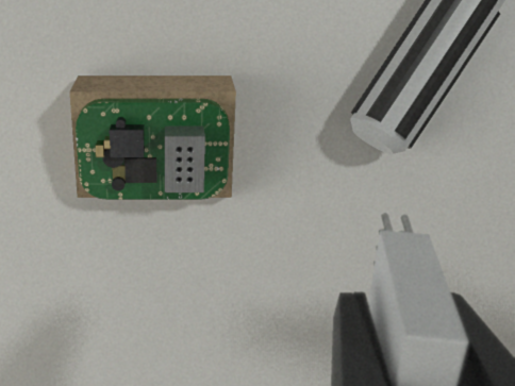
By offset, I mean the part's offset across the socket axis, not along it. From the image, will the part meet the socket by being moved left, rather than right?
Yes

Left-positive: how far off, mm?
-42.0 mm

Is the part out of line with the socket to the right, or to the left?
right

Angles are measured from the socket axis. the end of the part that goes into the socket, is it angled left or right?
right

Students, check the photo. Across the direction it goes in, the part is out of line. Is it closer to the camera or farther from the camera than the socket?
Closer

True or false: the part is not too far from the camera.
True

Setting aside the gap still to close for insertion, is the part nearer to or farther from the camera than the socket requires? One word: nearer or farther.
nearer
